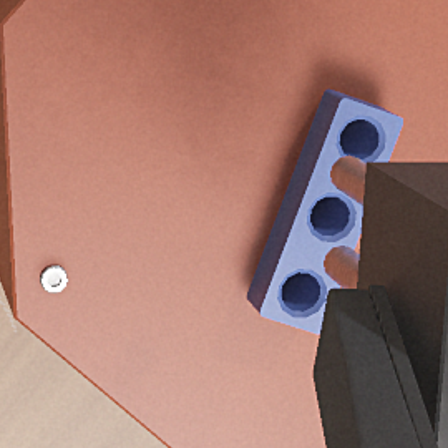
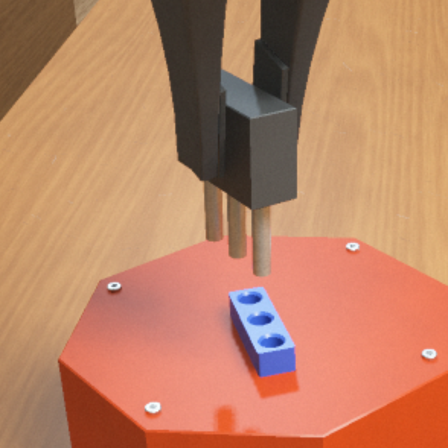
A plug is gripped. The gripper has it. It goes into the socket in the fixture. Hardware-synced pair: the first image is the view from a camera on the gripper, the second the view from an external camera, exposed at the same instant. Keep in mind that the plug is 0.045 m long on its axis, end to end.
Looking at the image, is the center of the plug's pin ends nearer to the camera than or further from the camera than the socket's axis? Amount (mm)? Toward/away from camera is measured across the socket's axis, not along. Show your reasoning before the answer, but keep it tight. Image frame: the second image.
The second image: tip at [237, 254], socket at [260, 318]
The first image: tip at [340, 262], socket at [331, 217]
Let g be the gap along the axis, d the offset away from the second image's camera, and s the offset to the right in the second image
s ≈ -4.9 mm
In the second image it looks 17.0 mm out along the axis: 0.86 g + 0.51 d = 17.0
In the first image it looks 3.9 mm across the axis (down is positive): -0.99 d - 0.12 s = 3.9
Solving: g = 21.8 mm, d = -3.3 mm
Answer: 3.3 mm nearer
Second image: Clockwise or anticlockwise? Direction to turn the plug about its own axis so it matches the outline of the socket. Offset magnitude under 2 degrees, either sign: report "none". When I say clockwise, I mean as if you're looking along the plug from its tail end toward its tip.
clockwise
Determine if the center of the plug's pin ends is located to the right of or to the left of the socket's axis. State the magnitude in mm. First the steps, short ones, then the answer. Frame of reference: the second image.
Tip at [237, 254], socket at [260, 318]
Gap along the axis ≈ 21.8 mm
Pushed straight in, it lands at [242, 326]
Its miss has a component of 18.2 px to the left
Scale that way ≈ 3.71 px/mm
Offset = 18.2 / 3.71 = 4.9 mm
Answer: 4.9 mm left
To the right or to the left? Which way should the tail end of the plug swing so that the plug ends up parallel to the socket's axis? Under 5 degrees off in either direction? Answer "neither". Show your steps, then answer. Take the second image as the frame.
Tip at [237, 254]
30 mm back along its center line: [234, 148]
If it were straight, that would be at [230, 149]
The difference has a component of 4.3 px to the right
At about 4.02 px/mm, that's 4.3 / 4.02 = 1.1 mm
Its tail end leans asin(1.1 / 30) = 2° that way, so its tip points to the left
Answer: neither
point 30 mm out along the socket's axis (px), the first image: [406, 277]
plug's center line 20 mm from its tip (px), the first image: [401, 311]
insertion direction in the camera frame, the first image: [-0.13, -0.15, 0.98]
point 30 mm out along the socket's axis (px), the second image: [254, 220]
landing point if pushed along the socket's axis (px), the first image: [291, 220]
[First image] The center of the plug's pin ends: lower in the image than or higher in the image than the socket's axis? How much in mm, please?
0.2 mm lower
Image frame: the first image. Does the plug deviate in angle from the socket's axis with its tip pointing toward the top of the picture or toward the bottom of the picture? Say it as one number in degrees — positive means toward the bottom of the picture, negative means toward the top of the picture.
0
